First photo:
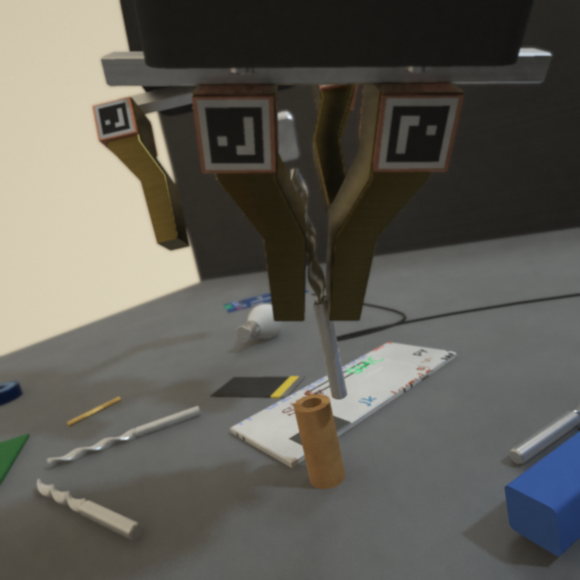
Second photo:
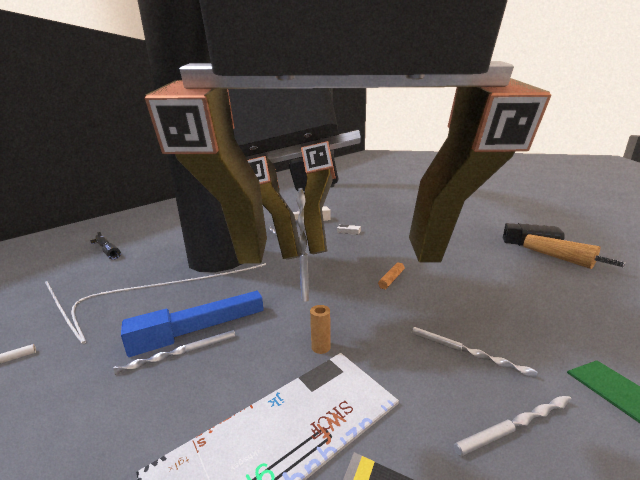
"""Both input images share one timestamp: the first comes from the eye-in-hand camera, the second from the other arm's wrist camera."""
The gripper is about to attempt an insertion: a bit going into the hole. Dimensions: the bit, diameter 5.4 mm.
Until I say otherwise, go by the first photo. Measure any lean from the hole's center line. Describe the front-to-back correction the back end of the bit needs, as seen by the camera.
Leaning away from the camera
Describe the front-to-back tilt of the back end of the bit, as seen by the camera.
Leaning toward the camera
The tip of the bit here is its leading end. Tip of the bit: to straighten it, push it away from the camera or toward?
Toward
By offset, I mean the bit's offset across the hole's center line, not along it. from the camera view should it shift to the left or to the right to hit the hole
to the left
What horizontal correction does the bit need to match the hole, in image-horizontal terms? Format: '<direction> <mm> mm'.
left 10.0 mm
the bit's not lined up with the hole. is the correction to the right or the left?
to the left
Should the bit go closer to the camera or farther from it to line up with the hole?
Farther
